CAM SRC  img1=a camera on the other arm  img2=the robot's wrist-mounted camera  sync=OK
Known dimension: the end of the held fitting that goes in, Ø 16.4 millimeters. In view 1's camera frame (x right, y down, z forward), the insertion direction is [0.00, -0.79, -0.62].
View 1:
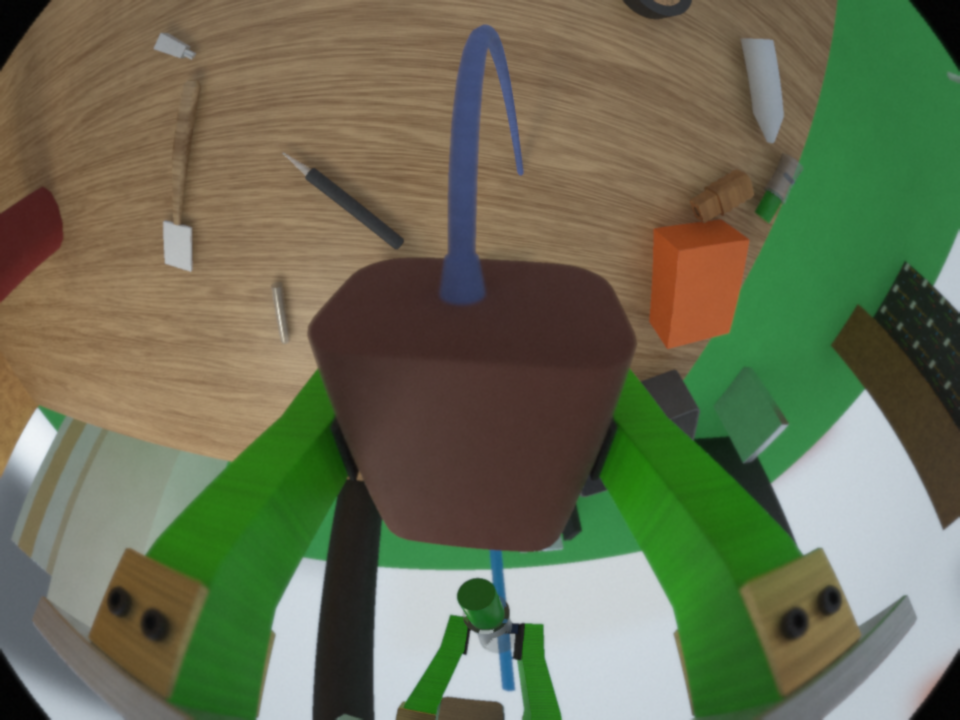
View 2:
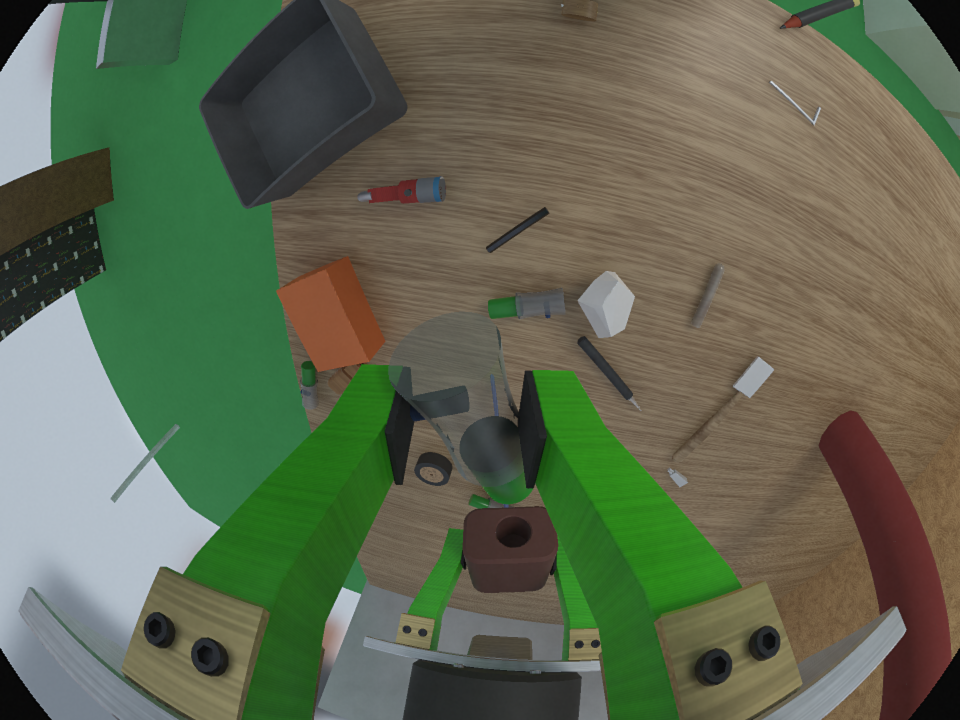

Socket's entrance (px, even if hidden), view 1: (469, 493)
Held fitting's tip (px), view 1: (475, 593)
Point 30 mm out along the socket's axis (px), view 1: (471, 536)
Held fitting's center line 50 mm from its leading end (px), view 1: (495, 630)
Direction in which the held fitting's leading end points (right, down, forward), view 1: [-0.19, -0.88, -0.44]
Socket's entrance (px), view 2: (513, 531)
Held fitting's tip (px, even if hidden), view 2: (510, 480)
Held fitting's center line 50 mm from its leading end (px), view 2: (459, 385)
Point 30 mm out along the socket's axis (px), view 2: (514, 501)
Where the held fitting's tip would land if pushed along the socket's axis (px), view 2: (509, 553)
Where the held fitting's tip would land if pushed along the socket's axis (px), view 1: (473, 534)

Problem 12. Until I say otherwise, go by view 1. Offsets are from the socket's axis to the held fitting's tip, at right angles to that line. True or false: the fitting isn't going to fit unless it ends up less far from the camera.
False

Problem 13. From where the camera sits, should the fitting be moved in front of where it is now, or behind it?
behind

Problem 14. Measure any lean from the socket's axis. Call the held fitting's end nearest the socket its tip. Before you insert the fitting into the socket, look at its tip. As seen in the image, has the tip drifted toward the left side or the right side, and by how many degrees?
The left side, 11 degrees

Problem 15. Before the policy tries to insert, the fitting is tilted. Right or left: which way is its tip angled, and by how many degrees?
Left, 11 degrees

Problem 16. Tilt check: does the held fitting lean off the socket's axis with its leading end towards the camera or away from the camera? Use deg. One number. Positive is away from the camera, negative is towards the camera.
12

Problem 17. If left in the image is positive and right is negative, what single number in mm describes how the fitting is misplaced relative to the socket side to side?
-0.8 mm

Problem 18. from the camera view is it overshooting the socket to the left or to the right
to the right
